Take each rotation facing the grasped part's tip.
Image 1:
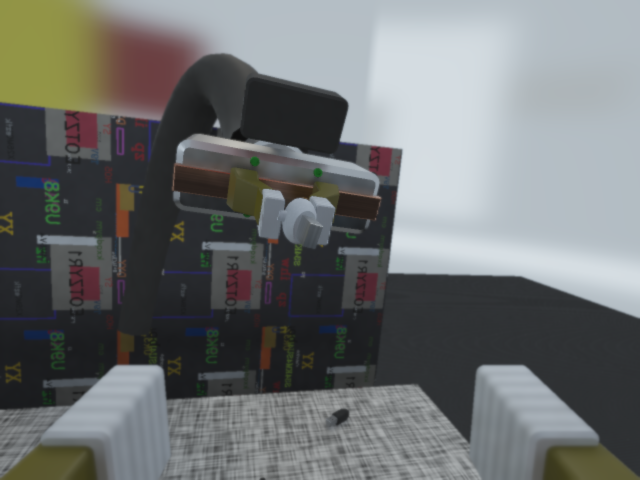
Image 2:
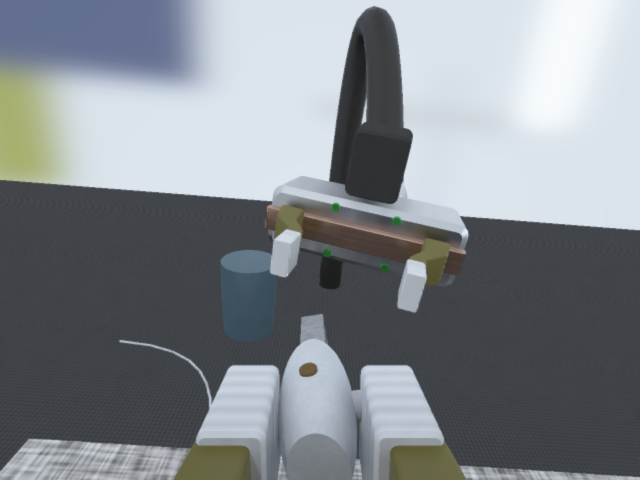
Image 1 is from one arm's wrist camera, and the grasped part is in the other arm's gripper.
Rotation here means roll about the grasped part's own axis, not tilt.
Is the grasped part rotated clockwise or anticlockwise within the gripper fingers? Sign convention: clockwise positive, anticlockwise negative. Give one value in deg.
9
